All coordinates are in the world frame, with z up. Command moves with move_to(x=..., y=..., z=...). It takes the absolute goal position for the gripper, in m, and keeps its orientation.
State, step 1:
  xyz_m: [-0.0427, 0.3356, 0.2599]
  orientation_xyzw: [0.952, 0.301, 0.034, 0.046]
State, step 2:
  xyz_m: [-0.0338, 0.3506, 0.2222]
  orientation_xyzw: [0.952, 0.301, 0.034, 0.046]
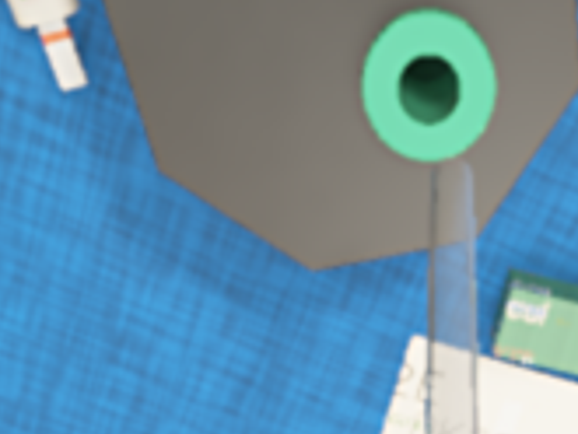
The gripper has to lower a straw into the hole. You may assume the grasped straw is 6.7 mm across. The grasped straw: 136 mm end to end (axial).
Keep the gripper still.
move_to(x=-0.0338, y=0.3506, z=0.2222)
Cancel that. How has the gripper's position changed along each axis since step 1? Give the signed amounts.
[0.0089, 0.0150, -0.0377]
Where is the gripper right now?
[-0.0338, 0.3506, 0.2222]
